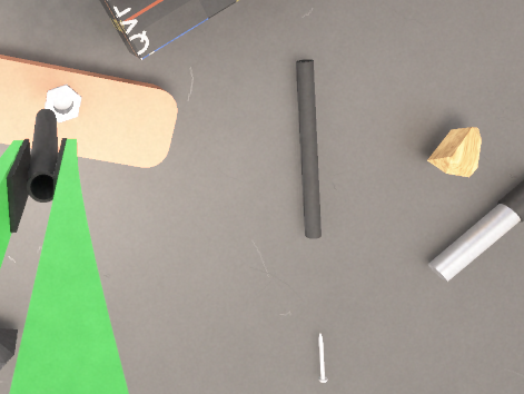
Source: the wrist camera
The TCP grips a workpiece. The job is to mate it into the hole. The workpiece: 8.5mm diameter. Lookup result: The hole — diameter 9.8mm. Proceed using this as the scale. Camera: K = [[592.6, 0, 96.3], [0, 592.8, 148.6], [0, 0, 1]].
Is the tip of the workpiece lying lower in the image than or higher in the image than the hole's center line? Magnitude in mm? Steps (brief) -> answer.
Tip at (46, 118), hole at (63, 104)
Gap along the axis ≈ 34.7 mm
Pushed straight in, it lands at (44, 103)
Its miss has a component of 1.0 px toward the top of the picture
Scale that way ≈ 2.12 px/mm
Offset = 1.0 / 2.12 = 0.5 mm
Answer: 0.5 mm higher
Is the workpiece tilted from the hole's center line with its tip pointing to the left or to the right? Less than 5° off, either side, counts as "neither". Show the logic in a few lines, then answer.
Tip at (46, 118)
50 mm back along its center line: (45, 146)
If it were straight, that would be at (48, 149)
The difference has a component of 3.3 px to the left
At about 3.07 px/mm, that's 3.3 / 3.07 = 1.1 mm
Its tail end leans asin(1.1 / 50) = 1° that way, so its tip points to the right
Answer: neither
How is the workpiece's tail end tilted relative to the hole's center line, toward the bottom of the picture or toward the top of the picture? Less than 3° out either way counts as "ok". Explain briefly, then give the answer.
Tip at (46, 118)
50 mm back along its center line: (45, 146)
If it were straight, that would be at (48, 149)
The difference has a component of 3.2 px toward the top of the picture
At about 2.96 px/mm, that's 3.2 / 2.96 = 1.1 mm
Its tail end leans asin(1.1 / 50) = 1° that way, so its tip points toward the bottom of the picture
Answer: ok
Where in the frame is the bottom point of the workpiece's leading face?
(46, 128)
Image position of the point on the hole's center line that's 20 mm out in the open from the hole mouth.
(65, 112)
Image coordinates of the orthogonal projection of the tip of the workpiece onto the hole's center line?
(66, 119)
